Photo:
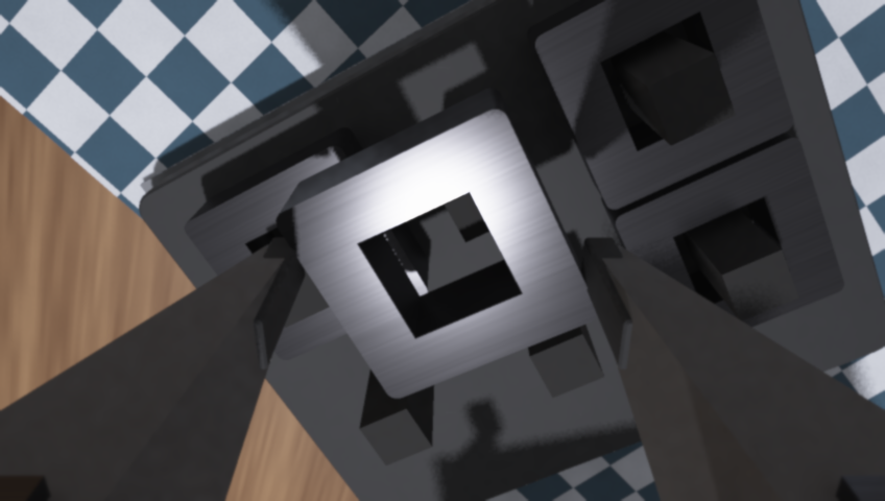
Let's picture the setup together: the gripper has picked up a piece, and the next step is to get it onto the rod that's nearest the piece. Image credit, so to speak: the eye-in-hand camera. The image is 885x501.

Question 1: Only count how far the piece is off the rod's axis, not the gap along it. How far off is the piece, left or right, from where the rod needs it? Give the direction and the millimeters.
9.7 mm left
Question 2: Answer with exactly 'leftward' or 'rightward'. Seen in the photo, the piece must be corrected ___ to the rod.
rightward
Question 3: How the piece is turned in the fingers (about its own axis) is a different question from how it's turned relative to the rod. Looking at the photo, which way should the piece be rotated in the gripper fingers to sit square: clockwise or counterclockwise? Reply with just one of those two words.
clockwise
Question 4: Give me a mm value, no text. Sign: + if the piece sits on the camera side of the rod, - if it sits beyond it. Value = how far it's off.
-4.1
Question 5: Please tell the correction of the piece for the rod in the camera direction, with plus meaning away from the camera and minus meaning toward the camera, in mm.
-4.1 mm
